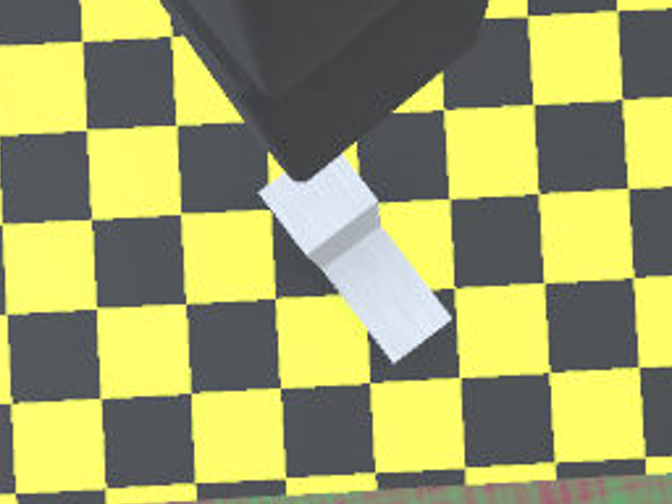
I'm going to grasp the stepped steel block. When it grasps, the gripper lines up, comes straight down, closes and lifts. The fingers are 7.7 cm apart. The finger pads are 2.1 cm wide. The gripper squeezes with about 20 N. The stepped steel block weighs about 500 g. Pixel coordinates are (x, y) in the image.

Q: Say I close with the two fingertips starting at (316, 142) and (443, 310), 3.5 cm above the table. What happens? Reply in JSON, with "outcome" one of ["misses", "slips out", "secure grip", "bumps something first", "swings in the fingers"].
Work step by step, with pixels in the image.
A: Way in: clear.
The fingers overlap it by 3.1 cm from their tips.
Width at the pads: 2.6 cm
Once gripped, the pads press on it head-on.
Weight: about 500 g
Center of mass: (341, 232), 1.4 cm horizontally from the middle of where it's gripped
The pads can hold that.
Answer: {"outcome": "secure grip"}
